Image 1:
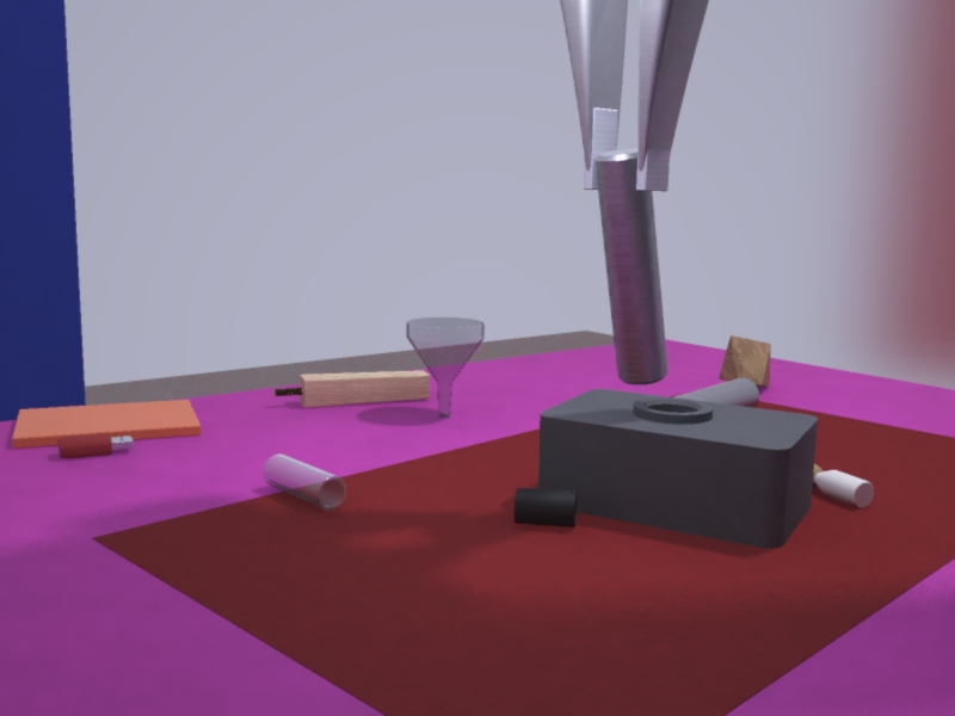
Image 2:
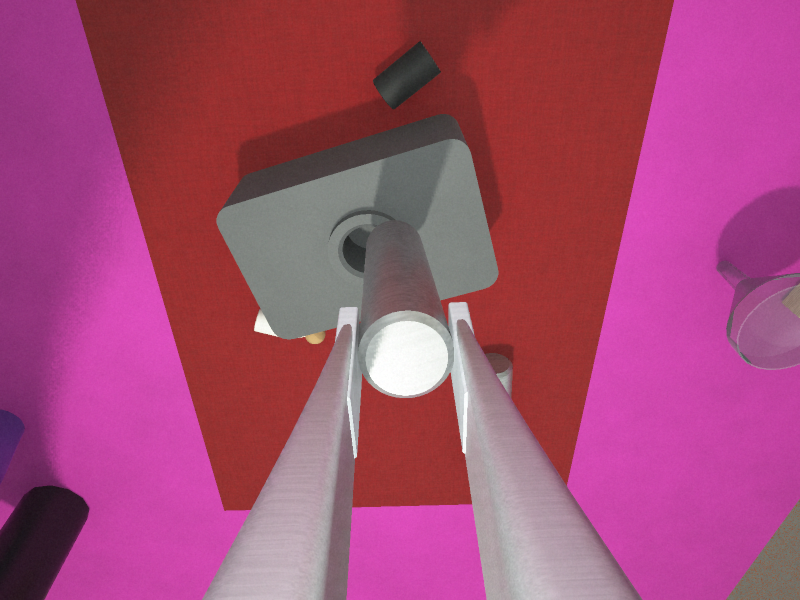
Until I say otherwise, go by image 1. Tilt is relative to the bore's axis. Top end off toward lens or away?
toward
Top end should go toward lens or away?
away
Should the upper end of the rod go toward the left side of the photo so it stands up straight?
No
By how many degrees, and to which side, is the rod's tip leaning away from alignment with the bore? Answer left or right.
8 degrees, right
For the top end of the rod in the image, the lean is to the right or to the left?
left
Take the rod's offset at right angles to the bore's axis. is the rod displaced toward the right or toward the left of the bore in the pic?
toward the left
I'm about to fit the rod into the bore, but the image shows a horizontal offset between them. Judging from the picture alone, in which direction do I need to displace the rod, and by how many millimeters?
Right, 15.4 mm.
